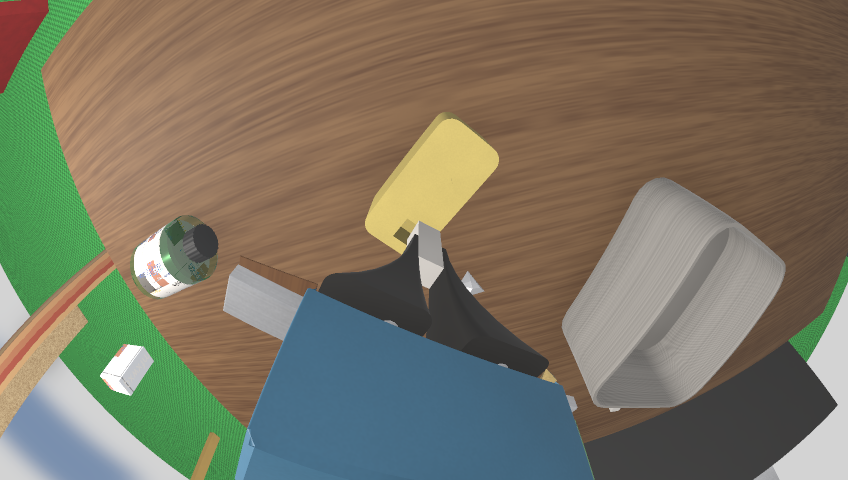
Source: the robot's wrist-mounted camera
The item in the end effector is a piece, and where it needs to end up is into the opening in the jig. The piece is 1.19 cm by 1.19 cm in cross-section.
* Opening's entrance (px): [409, 234]
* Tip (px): [423, 235]
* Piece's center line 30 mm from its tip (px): [423, 268]
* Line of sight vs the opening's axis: 27.0°
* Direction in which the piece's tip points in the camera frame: [-0.01, -0.47, 0.88]
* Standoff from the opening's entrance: 6.1 mm
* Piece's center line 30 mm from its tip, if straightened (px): [423, 268]
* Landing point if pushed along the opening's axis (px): [423, 229]
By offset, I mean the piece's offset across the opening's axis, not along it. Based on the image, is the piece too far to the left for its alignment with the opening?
No
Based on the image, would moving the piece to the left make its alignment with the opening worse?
No
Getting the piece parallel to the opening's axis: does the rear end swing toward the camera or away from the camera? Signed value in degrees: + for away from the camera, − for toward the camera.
-0.3
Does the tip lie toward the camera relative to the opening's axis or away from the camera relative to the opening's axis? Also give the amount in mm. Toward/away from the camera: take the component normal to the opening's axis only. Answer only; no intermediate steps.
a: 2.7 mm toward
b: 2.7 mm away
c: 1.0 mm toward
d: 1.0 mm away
a
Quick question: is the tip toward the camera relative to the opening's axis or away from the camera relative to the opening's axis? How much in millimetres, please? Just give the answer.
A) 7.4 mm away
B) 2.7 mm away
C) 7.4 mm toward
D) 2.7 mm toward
D
